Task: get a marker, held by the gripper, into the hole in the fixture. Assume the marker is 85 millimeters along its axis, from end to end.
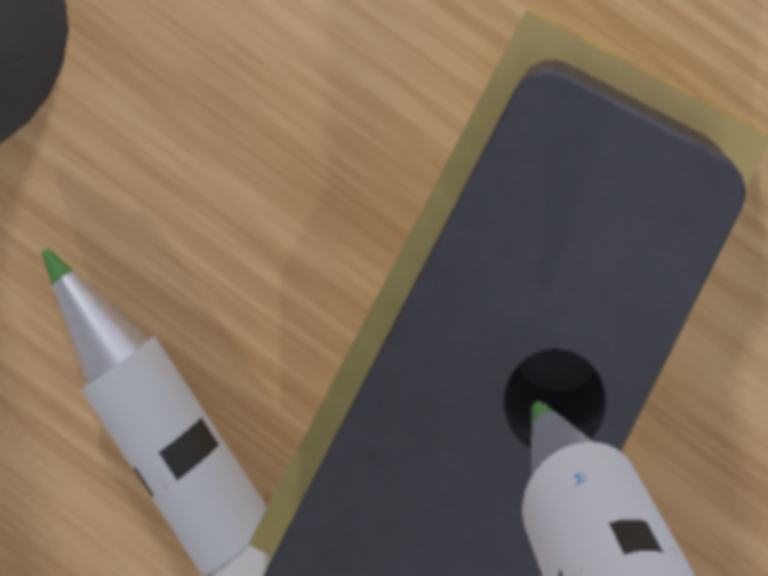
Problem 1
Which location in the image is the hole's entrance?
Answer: (554, 401)
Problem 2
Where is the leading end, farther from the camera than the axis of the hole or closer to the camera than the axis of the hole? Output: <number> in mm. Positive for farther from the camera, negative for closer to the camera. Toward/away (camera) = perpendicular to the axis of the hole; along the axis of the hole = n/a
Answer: -2
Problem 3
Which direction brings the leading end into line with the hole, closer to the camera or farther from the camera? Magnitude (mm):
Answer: 2 mm farther
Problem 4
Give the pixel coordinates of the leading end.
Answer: (538, 407)
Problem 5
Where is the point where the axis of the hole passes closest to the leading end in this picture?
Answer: (553, 419)
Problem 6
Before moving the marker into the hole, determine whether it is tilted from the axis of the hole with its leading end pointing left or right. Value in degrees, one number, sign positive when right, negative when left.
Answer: -15
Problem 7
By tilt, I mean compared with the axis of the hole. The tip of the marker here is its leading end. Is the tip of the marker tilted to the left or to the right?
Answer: The tip is tilted to the left.
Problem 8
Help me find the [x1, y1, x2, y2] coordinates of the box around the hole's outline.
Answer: [503, 348, 606, 454]
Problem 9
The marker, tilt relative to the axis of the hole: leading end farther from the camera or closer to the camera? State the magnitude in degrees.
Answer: 7° closer
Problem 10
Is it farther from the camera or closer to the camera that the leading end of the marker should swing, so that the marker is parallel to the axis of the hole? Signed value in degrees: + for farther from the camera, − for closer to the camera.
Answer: 7
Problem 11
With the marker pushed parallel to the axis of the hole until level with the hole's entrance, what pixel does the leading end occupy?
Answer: (539, 389)
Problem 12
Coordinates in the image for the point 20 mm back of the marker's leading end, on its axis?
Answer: (566, 467)
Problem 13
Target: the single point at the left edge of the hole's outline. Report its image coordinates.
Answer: (503, 397)
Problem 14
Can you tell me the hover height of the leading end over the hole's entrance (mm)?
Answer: 9
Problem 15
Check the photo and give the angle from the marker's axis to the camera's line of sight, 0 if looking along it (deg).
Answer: 29
